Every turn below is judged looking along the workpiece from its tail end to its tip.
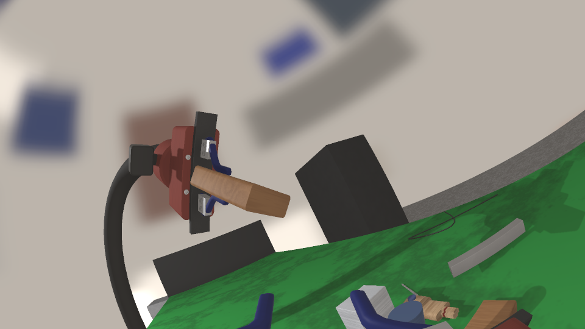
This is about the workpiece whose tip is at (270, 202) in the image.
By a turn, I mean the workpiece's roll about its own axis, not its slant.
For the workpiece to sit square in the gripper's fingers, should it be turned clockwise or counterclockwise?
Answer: clockwise
